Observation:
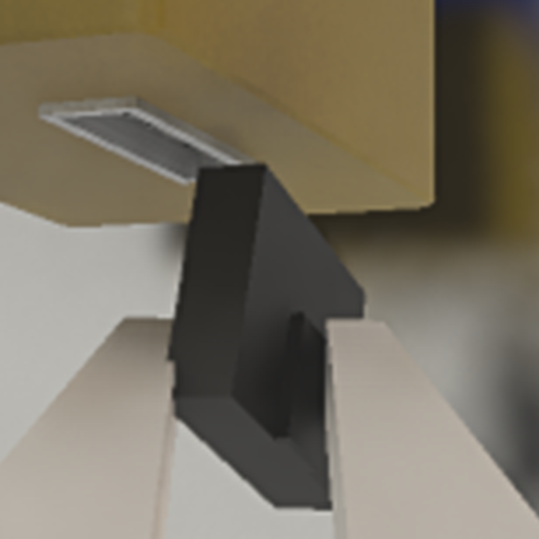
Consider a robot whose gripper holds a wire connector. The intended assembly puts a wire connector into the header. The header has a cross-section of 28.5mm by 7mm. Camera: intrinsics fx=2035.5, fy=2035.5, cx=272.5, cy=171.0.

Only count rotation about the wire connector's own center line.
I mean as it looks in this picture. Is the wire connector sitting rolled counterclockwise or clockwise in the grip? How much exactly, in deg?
counterclockwise, 22 deg
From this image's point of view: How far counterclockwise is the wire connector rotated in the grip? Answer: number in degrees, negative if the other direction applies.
22
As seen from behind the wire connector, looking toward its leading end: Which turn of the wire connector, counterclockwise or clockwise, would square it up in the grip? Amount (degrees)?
clockwise, 22 deg
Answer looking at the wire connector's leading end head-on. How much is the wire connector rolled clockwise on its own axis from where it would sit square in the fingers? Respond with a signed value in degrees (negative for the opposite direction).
22
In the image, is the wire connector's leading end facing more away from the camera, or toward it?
away
